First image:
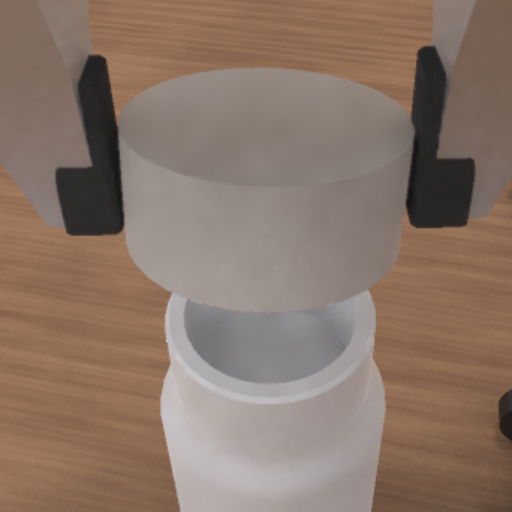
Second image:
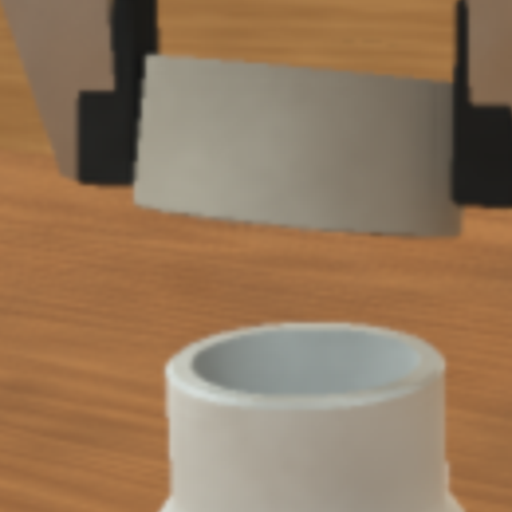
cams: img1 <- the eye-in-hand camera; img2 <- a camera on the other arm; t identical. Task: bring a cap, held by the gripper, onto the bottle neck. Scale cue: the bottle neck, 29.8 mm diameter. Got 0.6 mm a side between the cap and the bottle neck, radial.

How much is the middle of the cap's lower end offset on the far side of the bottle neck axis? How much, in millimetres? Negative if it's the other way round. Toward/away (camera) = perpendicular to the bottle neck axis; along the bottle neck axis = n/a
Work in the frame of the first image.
0.2

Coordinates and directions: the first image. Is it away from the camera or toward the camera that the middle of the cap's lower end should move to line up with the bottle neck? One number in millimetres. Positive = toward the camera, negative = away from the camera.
0.2

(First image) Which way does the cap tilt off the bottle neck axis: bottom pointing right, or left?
left

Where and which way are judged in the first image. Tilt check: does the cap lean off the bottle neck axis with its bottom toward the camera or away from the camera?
toward

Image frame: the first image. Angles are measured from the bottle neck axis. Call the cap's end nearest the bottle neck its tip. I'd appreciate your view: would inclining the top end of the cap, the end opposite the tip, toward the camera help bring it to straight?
Yes
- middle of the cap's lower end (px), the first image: [263, 232]
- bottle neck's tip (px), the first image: [270, 311]
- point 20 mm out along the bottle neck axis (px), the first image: [266, 206]
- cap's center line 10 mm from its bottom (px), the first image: [265, 161]
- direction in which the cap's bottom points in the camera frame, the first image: [-0.02, 0.86, 0.50]
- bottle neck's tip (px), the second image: [304, 360]
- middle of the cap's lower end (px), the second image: [295, 220]
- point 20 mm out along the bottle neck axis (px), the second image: [299, 178]
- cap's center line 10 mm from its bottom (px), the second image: [305, 125]
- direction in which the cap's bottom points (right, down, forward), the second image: [-0.09, 0.99, 0.12]
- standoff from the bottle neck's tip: 15.4 mm
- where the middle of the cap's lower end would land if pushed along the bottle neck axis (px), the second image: [299, 359]
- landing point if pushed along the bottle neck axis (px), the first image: [265, 310]
